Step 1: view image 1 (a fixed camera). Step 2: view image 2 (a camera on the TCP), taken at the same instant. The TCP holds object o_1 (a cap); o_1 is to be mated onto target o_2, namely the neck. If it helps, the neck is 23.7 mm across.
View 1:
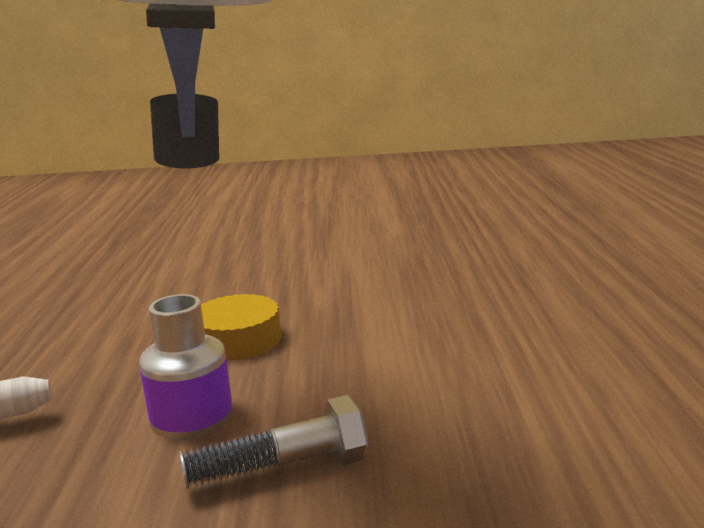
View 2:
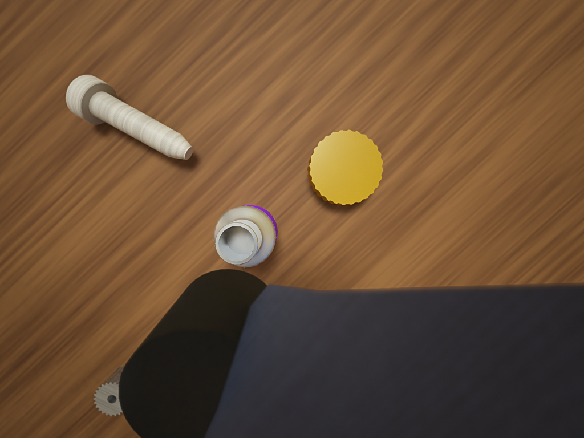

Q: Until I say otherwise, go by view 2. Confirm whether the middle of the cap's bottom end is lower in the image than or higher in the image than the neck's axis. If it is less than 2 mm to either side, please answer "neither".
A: Lower

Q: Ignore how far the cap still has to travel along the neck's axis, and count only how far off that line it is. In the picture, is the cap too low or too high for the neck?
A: It's too low in the picture.
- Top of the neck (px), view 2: (236, 243)
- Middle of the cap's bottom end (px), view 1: (187, 158)
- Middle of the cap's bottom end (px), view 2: (229, 315)

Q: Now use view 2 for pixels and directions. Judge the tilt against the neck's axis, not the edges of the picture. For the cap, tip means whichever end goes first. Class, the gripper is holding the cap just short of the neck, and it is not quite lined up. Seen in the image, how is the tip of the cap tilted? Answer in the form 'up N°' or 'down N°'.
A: up 8°

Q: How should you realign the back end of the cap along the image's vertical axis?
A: Tilt it up
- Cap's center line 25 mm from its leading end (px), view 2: (199, 397)
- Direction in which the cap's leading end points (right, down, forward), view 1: [-0.06, 0.90, 0.43]
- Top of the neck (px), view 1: (174, 303)
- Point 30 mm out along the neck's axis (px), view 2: (222, 255)
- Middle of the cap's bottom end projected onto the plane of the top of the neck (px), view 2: (257, 259)
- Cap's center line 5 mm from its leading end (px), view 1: (186, 147)
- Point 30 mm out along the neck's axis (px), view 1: (165, 242)
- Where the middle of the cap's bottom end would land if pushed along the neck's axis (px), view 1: (206, 300)
